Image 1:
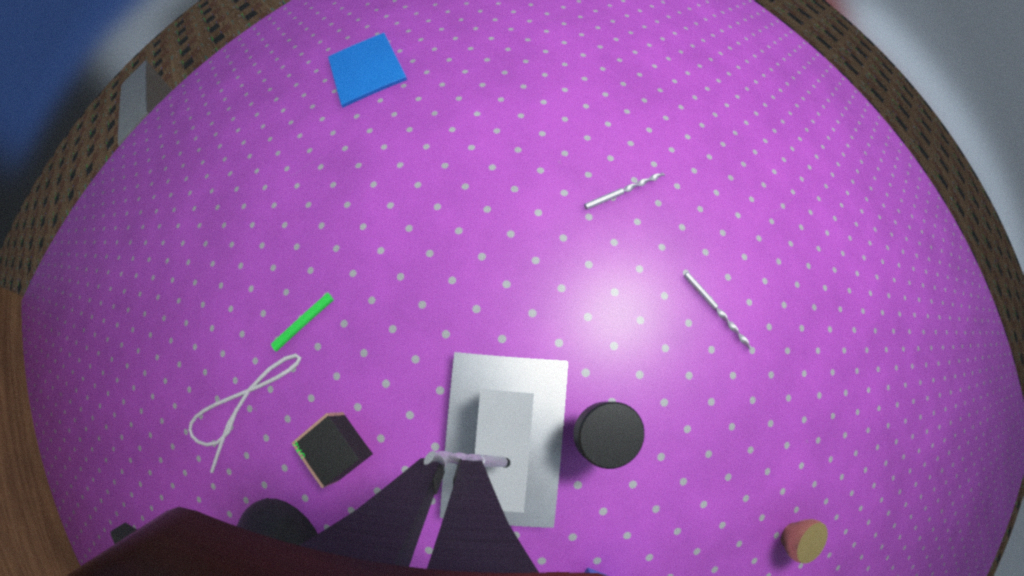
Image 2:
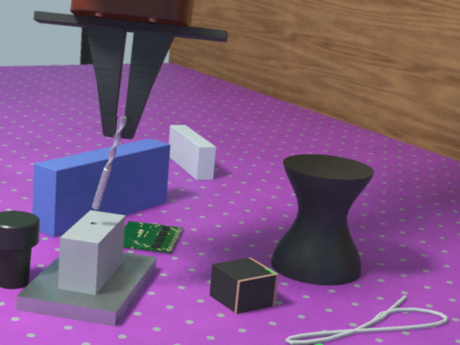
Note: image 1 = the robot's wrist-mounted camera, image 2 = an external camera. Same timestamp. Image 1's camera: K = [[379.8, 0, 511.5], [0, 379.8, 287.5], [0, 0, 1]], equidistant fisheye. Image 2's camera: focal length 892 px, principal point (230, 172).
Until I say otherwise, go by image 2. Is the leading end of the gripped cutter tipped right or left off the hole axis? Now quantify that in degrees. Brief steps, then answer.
Leading end at (95, 207)
50 mm back along its center line: (115, 144)
If it were straight, that would be at (98, 135)
The difference has a component of 16.7 px right
At about 1.55 px/mm, that's 16.7 / 1.55 = 10.8 mm
Its back end leans asin(10.8 / 50) = 12° that way, so its leading end points left
So: Left, 12°
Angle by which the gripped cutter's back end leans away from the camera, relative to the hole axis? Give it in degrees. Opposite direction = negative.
-13
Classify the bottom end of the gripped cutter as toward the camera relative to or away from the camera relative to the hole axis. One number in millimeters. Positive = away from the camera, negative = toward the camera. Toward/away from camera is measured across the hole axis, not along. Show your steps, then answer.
Leading end at (95, 207), hole at (93, 223)
Gap along the axis ≈ 11.9 mm
Pushed straight in, it lands at (94, 224)
Its miss has a component of 1.4 px toward the camera
Scale that way ≈ 0.5 px/mm
Offset = 1.4 / 0.5 = 2.8 mm
So: -2.8
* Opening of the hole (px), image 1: (505, 462)
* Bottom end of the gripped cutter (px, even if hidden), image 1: (502, 461)
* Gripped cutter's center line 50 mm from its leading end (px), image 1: (458, 459)
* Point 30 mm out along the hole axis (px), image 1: (503, 475)
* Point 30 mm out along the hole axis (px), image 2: (96, 180)
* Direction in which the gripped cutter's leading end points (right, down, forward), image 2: [-0.33, 0.83, 0.44]
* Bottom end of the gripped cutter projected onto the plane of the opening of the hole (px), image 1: (503, 457)
